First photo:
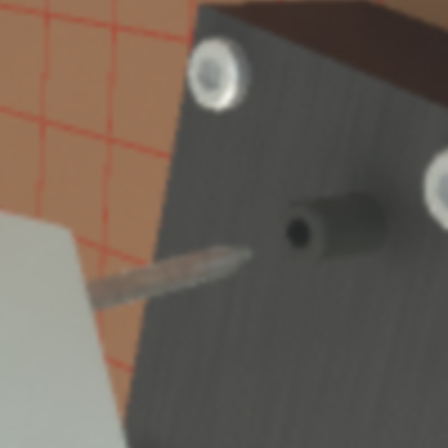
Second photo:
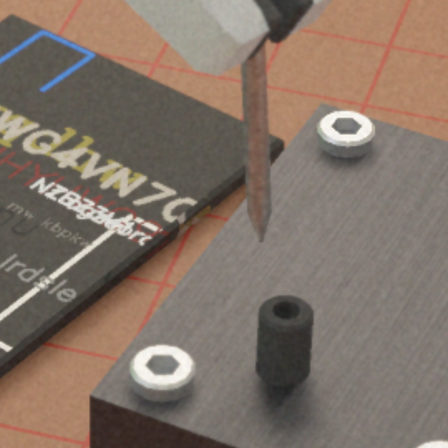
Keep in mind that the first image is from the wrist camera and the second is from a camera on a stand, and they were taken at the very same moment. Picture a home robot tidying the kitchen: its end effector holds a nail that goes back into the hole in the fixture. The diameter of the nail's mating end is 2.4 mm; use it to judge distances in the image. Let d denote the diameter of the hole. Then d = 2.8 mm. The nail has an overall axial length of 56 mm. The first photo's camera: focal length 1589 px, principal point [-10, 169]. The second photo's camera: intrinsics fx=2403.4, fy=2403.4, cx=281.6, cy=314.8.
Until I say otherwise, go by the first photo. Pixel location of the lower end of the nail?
[252, 252]

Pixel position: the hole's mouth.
[298, 233]

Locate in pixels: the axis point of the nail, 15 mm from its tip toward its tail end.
[119, 288]

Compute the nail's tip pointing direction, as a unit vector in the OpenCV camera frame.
[0.78, -0.15, 0.61]

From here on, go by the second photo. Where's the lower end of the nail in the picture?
[260, 241]

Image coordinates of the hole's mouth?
[286, 310]

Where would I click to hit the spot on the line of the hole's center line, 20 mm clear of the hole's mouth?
[295, 151]

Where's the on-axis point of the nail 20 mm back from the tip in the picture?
[253, 67]

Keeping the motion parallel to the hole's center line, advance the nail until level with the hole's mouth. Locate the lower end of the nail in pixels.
[257, 304]

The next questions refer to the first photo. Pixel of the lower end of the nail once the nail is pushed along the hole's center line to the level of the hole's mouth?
[324, 241]

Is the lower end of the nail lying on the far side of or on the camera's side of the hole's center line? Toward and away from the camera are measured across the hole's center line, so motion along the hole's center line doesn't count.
camera's side

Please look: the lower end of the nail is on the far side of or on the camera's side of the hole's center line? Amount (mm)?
camera's side, 2.8 mm

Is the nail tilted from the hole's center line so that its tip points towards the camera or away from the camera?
away

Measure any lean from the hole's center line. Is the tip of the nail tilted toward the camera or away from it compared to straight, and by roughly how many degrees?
Away from the camera, 4°

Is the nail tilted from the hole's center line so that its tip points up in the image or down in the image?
up

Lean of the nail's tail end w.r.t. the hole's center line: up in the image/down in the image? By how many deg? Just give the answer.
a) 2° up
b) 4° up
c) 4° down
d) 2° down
c

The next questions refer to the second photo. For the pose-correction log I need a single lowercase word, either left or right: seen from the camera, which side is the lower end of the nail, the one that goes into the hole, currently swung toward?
right

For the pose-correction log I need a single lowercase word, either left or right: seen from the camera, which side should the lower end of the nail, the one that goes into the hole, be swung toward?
left

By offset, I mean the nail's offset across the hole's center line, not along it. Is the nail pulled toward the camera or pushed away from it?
pushed

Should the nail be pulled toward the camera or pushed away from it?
pulled

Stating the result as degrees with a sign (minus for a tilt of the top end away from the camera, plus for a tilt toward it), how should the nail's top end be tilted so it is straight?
+4°

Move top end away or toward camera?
toward
